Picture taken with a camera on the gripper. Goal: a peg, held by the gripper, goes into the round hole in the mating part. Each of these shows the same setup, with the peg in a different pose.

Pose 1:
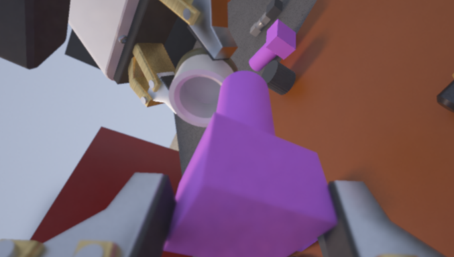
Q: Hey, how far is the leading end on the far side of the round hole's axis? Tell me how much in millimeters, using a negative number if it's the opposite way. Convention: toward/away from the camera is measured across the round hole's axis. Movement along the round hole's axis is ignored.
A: -9
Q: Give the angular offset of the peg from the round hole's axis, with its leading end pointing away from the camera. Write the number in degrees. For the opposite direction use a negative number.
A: 0.0
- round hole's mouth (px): (202, 101)
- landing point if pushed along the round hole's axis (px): (244, 91)

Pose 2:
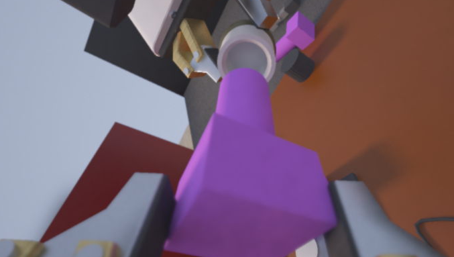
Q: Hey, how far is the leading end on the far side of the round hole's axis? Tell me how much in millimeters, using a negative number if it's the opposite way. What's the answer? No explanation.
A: 0
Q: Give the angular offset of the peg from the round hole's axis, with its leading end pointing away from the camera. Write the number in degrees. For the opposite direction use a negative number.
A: -2.0
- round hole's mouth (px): (246, 64)
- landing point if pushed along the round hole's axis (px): (246, 65)
